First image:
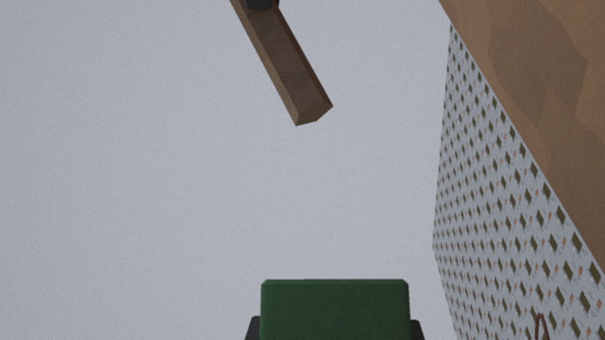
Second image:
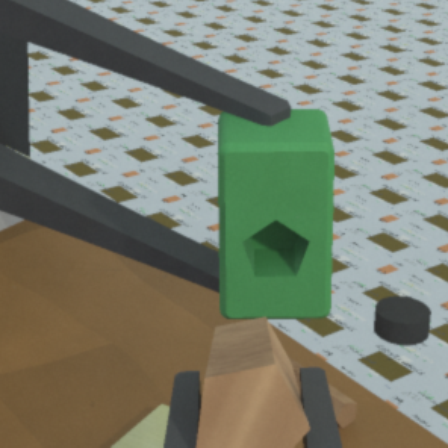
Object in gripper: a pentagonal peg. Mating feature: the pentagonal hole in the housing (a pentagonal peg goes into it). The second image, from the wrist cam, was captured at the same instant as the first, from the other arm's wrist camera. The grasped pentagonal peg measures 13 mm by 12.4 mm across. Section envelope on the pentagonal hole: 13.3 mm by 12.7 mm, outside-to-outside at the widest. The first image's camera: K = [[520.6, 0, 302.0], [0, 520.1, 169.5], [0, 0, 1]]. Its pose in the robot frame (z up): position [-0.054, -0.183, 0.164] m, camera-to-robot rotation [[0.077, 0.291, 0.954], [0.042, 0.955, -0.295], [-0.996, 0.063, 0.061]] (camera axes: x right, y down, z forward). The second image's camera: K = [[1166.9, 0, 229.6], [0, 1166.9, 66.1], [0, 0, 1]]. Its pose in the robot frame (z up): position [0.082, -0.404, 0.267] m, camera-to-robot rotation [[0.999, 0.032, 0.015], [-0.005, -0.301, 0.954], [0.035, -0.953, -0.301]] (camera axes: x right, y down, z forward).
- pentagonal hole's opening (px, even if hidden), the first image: [345, 282]
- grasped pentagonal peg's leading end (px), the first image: [313, 114]
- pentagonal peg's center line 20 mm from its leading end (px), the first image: [284, 60]
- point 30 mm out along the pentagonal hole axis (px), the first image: [342, 180]
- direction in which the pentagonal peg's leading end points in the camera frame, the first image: [0.44, 0.86, -0.27]
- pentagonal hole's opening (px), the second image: [275, 251]
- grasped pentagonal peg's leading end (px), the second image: [247, 357]
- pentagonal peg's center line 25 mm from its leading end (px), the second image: [248, 383]
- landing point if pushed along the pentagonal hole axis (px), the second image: [243, 213]
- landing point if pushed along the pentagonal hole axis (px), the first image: [314, 280]
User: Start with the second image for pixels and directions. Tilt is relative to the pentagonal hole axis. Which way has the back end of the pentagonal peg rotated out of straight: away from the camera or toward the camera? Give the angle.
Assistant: Toward the camera, 26°
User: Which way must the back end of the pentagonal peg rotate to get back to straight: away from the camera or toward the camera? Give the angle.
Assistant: Away from the camera, 26°
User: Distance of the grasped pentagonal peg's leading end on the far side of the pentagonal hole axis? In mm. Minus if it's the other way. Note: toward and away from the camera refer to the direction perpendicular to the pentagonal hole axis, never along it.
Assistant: -8.8
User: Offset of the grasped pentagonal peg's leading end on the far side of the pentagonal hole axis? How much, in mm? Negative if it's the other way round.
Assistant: -8.8
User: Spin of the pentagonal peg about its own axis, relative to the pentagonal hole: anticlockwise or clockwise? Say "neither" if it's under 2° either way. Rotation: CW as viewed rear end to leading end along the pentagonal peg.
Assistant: clockwise
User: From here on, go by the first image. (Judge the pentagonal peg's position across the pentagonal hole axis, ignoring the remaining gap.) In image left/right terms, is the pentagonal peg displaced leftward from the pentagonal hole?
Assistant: Yes
